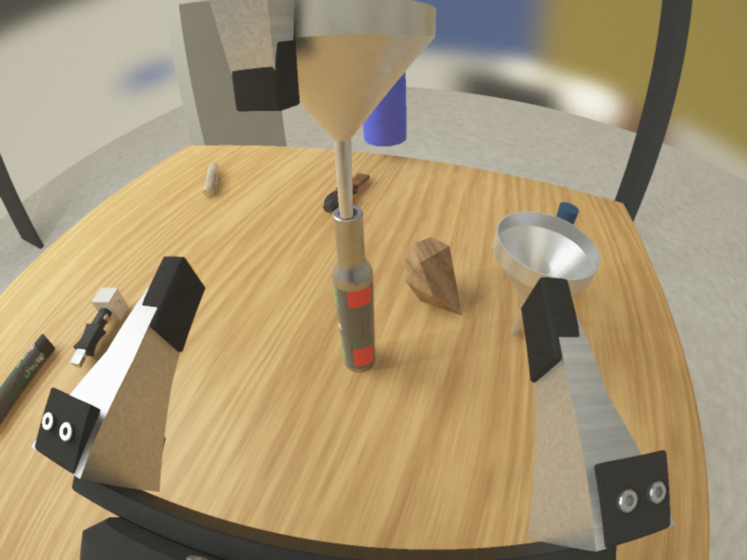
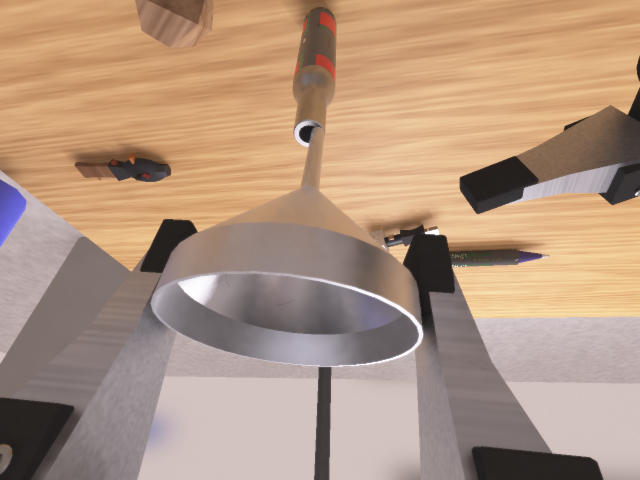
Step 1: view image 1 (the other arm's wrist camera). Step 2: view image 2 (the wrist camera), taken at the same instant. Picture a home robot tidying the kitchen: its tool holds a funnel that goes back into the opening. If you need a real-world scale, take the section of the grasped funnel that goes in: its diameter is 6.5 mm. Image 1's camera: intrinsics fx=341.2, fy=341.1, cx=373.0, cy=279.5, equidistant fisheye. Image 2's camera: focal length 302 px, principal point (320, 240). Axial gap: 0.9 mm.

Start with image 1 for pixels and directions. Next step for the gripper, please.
Tilt the funnel's tail end 2.5 deg to the near side, pivoting on its tip. Shift the funnel 0.7 mm right and 3.8 mm to the far side. Then push it straight in.
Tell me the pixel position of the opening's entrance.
(347, 212)
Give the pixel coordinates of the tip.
(346, 215)
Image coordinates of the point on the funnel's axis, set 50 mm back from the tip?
(340, 91)
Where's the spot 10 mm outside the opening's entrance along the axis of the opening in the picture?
(346, 191)
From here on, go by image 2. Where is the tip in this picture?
(318, 132)
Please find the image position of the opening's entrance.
(309, 134)
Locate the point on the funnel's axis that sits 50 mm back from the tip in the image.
(302, 235)
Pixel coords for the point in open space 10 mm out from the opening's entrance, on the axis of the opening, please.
(307, 150)
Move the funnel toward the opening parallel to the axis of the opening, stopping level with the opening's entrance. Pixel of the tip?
(318, 131)
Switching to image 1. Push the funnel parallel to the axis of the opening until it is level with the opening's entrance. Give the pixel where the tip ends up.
(346, 217)
